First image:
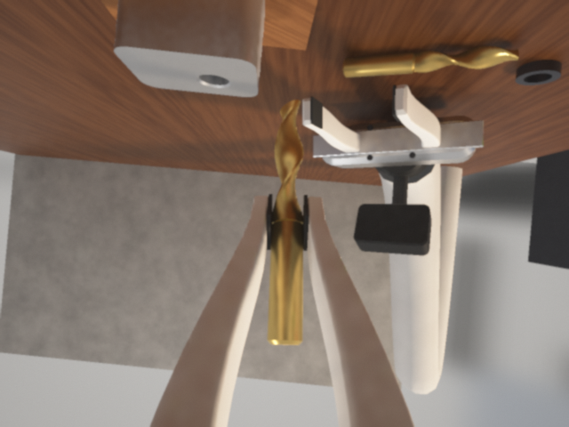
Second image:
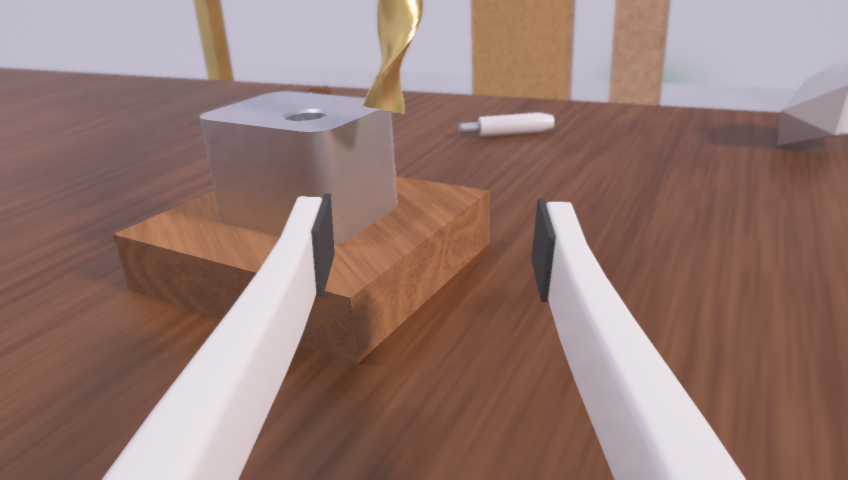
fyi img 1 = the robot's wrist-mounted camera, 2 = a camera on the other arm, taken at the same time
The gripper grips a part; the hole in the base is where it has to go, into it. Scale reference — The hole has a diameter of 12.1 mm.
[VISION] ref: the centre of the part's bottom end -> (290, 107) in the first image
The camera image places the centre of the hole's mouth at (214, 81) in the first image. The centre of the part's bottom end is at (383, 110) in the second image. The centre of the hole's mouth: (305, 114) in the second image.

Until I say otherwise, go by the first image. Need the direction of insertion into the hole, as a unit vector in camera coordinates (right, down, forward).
[0.09, -1.00, 0.00]

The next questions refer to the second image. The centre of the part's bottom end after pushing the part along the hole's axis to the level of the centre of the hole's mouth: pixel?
(385, 129)

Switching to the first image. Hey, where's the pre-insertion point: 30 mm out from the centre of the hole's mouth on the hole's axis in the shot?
(207, 155)

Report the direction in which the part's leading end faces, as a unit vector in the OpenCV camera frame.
[0.03, -0.94, 0.35]

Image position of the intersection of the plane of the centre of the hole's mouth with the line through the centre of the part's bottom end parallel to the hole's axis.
(291, 94)

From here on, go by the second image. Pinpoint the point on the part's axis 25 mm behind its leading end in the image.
(399, 12)

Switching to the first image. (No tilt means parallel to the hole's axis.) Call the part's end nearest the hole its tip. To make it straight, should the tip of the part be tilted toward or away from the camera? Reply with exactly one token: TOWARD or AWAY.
TOWARD

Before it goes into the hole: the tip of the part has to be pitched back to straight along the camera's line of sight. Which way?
Toward the lens

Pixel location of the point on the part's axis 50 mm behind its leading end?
(287, 217)

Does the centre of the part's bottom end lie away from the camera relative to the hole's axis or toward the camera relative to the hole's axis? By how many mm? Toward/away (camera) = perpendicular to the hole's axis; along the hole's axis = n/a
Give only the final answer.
Away, 3.5 mm

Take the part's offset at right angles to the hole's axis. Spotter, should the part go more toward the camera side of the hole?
Yes

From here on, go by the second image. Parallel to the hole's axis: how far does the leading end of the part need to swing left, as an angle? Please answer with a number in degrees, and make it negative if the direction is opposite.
-14

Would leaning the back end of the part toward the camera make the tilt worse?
No

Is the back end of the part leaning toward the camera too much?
No
